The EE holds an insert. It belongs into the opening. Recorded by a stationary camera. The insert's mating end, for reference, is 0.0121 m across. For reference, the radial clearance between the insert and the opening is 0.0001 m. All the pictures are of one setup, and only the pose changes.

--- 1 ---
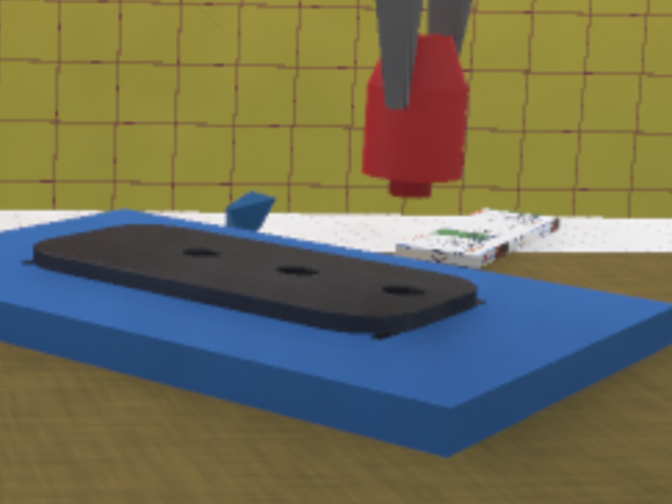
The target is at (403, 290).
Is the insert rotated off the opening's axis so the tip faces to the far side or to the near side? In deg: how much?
0.0 deg
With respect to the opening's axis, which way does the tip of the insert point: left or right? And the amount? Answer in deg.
0.0 deg
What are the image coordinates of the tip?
(409, 195)
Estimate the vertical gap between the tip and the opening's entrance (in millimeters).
28 mm

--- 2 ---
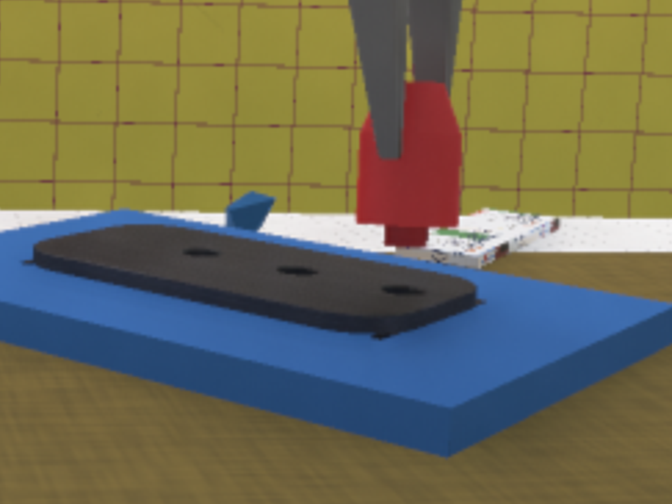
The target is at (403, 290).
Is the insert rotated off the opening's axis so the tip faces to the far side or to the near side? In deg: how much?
Near side, 8.8 deg
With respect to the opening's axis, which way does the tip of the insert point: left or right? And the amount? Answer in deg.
Right, 1.2 deg
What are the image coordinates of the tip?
(405, 247)
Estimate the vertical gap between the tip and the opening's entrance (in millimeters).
16 mm

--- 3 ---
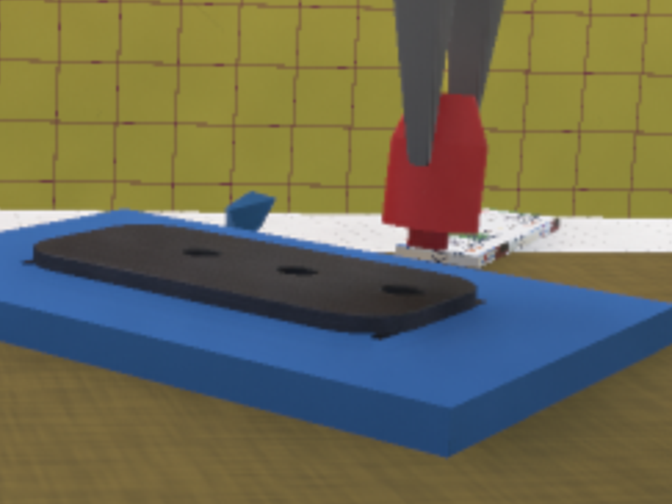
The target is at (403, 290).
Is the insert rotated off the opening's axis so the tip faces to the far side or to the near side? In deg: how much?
Near side, 5.8 deg
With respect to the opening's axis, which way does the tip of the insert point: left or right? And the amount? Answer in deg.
Left, 2.4 deg
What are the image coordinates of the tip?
(427, 247)
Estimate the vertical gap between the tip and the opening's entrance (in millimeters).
11 mm

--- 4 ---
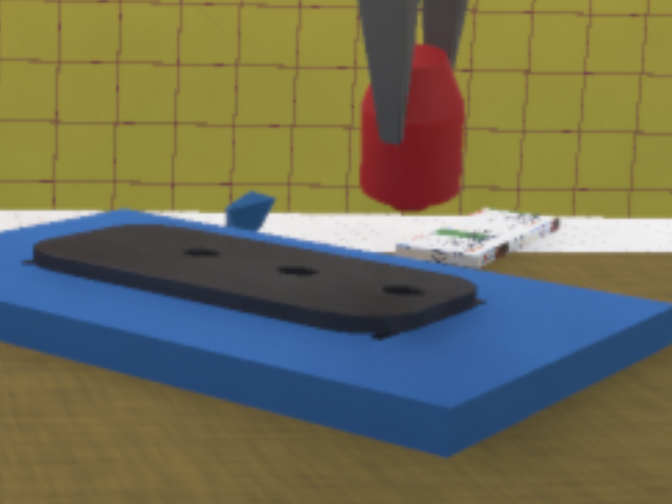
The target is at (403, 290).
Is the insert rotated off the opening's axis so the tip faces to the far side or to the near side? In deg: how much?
Far side, 19.4 deg
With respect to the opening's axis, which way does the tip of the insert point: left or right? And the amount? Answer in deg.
Right, 1.6 deg
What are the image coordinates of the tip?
(409, 202)
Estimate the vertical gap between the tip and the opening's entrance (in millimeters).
26 mm

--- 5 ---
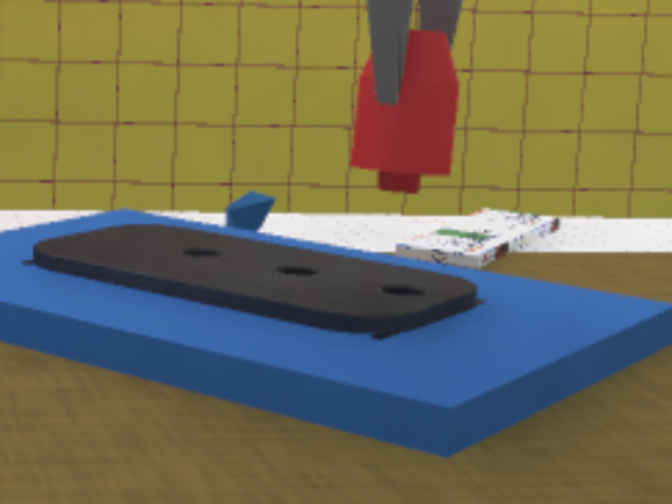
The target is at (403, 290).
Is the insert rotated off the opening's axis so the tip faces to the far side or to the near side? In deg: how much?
Near side, 4.7 deg
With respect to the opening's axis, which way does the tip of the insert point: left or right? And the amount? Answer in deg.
Left, 1.9 deg
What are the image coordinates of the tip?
(397, 191)
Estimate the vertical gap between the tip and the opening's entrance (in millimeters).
29 mm

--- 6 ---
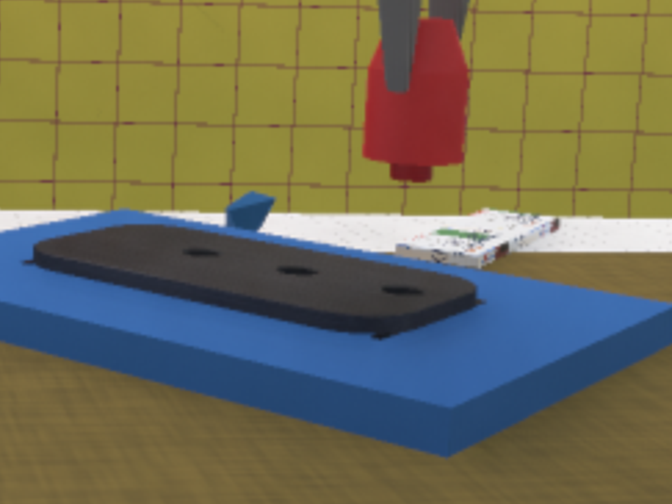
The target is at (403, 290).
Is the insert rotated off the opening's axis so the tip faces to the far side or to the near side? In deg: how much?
0.0 deg
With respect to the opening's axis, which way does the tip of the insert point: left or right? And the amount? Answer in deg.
0.0 deg
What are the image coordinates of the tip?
(410, 179)
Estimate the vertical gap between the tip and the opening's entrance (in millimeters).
33 mm
